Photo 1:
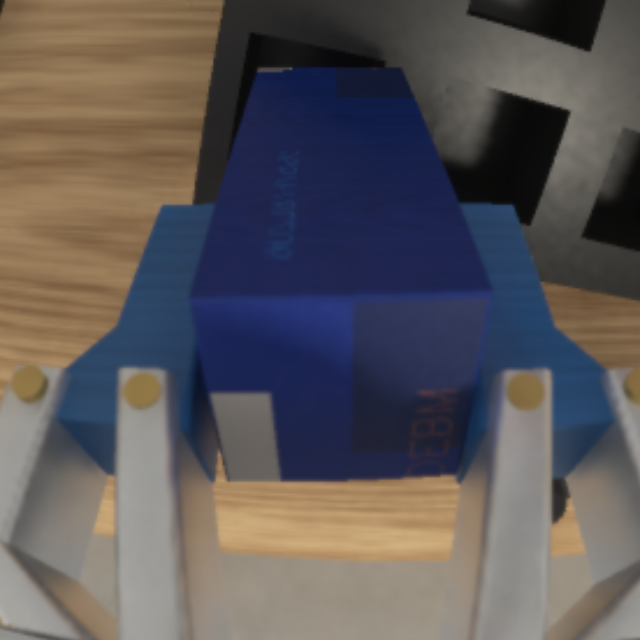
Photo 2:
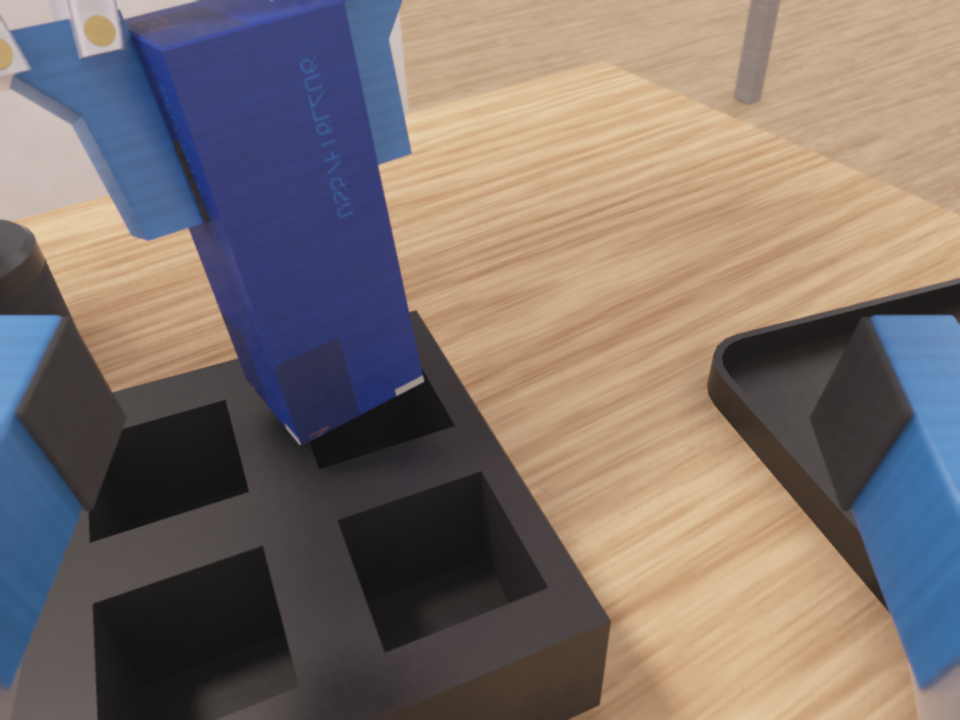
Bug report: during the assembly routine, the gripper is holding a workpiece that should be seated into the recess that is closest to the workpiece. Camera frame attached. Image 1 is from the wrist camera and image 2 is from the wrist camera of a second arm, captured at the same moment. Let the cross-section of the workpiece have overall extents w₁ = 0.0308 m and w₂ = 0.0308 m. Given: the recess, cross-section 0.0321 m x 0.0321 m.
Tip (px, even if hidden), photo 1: (330, 132)
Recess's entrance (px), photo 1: (303, 111)
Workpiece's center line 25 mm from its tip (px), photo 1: (332, 182)
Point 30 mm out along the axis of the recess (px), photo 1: (293, 151)
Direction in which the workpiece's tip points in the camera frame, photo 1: [-0.04, -0.53, 0.85]
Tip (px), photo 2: (333, 382)
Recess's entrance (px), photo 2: (368, 403)
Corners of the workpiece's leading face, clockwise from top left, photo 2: (249, 381), (359, 330), (421, 383), (302, 445)
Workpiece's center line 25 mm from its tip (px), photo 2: (306, 290)
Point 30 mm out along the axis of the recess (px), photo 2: (350, 300)
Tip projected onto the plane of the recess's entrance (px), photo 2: (338, 408)
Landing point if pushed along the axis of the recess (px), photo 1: (331, 122)
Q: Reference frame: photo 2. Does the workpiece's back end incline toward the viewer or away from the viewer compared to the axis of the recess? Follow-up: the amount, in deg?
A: 4.3° away
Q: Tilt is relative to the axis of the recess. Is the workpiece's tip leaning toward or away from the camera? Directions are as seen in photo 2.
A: It's leaning toward the camera.
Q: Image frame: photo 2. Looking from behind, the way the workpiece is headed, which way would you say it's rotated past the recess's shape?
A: Counterclockwise.
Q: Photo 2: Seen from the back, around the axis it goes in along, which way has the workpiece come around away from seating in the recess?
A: Counterclockwise
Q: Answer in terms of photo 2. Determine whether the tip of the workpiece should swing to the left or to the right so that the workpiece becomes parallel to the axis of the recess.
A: Left
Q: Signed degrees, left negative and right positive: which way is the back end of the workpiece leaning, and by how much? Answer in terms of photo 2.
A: -4.2°
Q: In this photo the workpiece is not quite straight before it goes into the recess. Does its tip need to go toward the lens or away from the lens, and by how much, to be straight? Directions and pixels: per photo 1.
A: Away from the lens, 5.0°
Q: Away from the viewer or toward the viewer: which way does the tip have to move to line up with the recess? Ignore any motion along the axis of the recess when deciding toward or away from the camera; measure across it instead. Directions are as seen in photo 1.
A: Toward
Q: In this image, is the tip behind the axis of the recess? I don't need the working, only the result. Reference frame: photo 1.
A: Yes
